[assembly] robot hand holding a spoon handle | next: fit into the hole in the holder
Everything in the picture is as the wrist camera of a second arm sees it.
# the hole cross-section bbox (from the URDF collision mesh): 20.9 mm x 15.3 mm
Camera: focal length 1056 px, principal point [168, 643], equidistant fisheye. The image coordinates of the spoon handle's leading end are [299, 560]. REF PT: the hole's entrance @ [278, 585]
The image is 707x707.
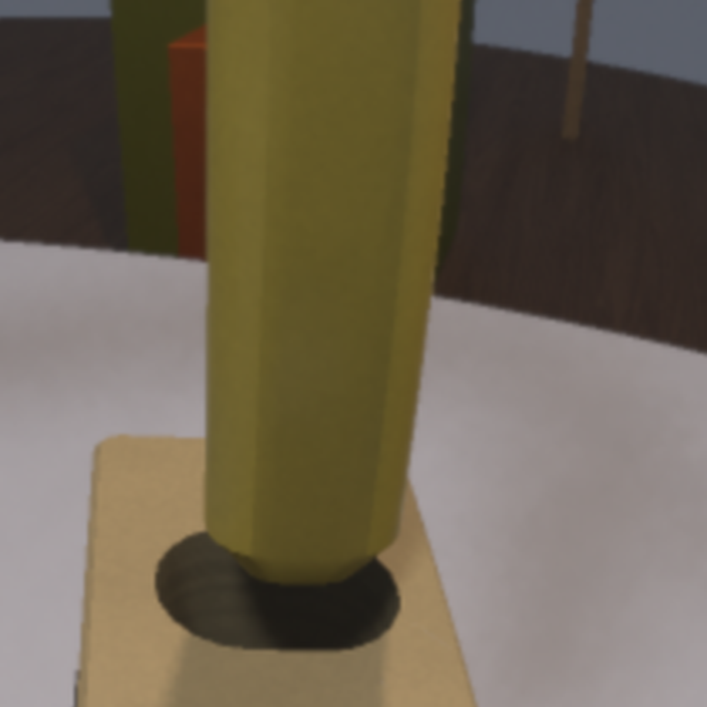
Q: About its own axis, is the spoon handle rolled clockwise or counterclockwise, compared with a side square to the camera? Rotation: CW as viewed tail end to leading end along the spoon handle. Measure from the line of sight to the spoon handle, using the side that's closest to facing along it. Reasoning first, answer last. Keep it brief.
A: Across its leading end, its midline runs from [242, 560] to [356, 560]
Square to the camera, that would run from [242, 555] to [356, 565]
So it's rolled about 8° counterclockwise
So: counterclockwise
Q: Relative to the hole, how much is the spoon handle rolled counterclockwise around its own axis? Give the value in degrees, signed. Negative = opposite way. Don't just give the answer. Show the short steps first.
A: Across its leading end, its midline runs from [242, 560] to [356, 560]
Matched to the hole, that would run from [242, 561] to [356, 559]
So it's rolled about 1° clockwise
So: -1
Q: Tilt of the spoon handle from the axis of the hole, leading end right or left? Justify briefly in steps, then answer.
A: Leading end at [299, 560]
30 mm back along its center line: [324, 206]
If it were straight, that would be at [358, 218]
The difference has a component of 35.6 px left
At about 15.04 px/mm, that's 35.6 / 15.04 = 2.4 mm
Its tail end leans asin(2.4 / 30) = 5° that way, so its leading end points right
So: right
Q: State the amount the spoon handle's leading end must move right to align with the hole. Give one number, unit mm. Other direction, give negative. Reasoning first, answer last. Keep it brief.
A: Leading end at [299, 560], hole at [278, 585]
Gap along the axis ≈ 2.9 mm
Pushed straight in, it lands at [294, 586]
Its miss has a component of 15.9 px right
Scale that way ≈ 11.91 px/mm
Offset = 15.9 / 11.91 = 1.3 mm
So: -1.3
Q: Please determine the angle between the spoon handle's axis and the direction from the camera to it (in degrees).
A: 54°
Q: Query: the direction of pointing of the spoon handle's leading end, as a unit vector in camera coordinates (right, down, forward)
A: [0.01, 0.75, 0.66]
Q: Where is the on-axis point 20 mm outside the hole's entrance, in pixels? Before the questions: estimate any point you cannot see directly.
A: [312, 380]
